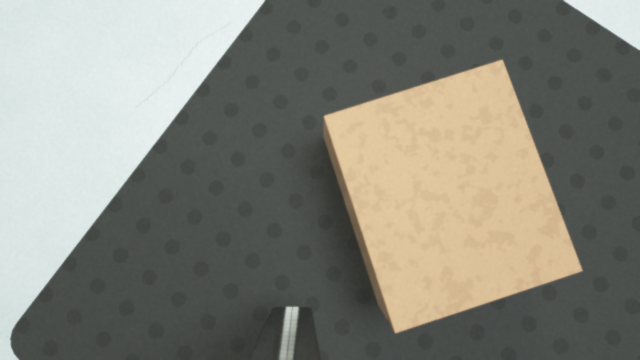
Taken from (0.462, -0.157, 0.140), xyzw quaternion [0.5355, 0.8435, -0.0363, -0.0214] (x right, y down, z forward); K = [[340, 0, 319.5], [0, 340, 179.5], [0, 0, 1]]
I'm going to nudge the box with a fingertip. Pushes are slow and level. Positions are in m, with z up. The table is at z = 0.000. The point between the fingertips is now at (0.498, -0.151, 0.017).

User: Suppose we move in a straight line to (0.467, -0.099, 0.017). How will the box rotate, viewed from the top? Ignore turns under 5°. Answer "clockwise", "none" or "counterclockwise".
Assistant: counterclockwise

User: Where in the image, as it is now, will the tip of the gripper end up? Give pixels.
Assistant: (464, 291)

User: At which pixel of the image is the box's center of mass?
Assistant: (434, 193)
